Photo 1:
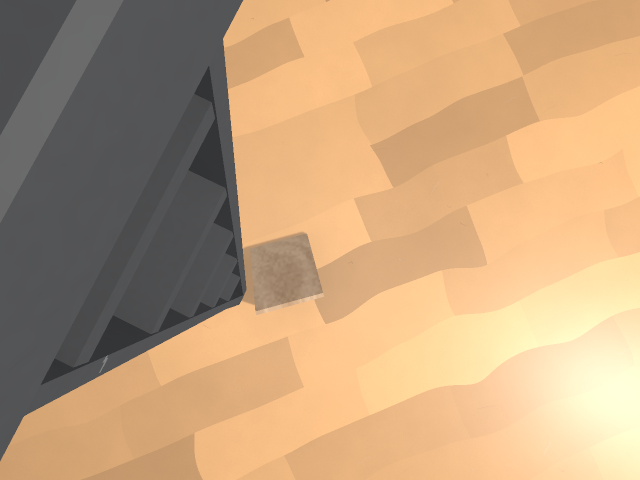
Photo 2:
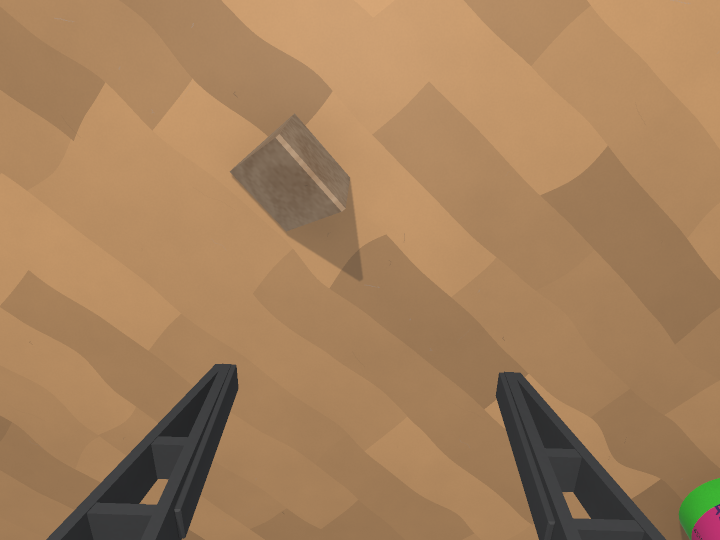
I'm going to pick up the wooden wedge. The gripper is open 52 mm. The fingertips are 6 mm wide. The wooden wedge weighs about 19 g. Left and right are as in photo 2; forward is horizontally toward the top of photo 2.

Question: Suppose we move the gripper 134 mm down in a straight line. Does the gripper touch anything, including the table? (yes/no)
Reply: yes
